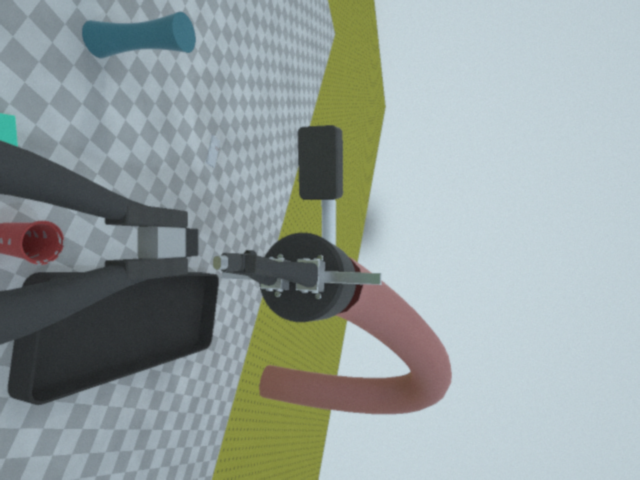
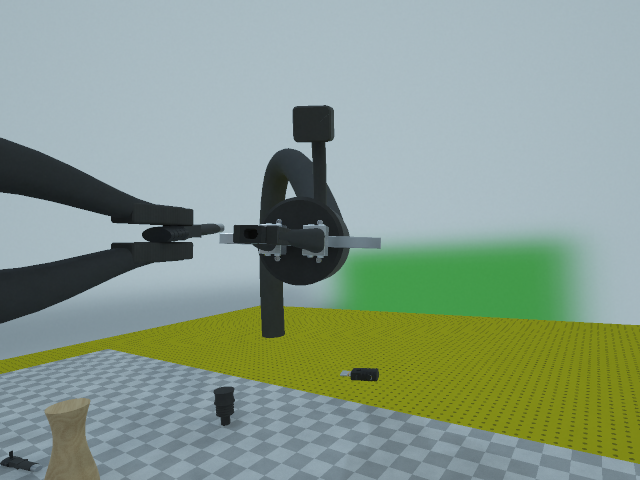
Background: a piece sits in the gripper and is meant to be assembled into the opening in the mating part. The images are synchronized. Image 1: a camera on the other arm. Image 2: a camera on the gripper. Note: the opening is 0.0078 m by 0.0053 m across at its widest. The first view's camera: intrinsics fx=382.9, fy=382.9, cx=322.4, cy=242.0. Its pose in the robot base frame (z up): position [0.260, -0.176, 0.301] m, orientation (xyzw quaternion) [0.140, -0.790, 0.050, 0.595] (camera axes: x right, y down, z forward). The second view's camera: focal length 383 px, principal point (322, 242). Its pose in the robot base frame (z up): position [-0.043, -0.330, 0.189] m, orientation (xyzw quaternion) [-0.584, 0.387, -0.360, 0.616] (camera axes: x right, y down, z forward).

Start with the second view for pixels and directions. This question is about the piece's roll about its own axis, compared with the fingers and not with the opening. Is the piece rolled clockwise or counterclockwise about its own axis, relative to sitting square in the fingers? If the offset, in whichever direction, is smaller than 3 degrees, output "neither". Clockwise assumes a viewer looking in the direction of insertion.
neither

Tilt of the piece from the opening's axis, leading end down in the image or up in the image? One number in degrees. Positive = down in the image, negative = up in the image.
-7

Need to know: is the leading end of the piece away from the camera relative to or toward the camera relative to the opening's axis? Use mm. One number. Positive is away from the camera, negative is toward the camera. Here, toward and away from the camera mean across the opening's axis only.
10

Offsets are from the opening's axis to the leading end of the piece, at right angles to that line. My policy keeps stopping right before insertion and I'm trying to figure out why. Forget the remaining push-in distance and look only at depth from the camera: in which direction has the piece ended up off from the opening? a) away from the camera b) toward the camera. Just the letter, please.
a

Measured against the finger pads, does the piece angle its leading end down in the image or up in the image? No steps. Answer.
Up

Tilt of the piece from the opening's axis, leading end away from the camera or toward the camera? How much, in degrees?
1 degree toward
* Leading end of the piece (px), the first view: (217, 262)
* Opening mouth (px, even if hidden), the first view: (189, 242)
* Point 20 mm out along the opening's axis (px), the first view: (215, 242)
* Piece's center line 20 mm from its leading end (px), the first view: (234, 261)
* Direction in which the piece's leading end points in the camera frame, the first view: [-0.19, -0.03, -0.98]
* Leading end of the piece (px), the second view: (218, 227)
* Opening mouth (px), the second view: (250, 233)
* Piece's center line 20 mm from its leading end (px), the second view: (196, 230)
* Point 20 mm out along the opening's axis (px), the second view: (235, 231)
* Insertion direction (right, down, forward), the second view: [0.17, 0.03, 0.98]
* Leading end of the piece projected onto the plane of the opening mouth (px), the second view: (233, 230)
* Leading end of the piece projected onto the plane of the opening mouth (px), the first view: (192, 264)

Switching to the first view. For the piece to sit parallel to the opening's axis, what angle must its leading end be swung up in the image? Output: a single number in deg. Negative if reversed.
-2
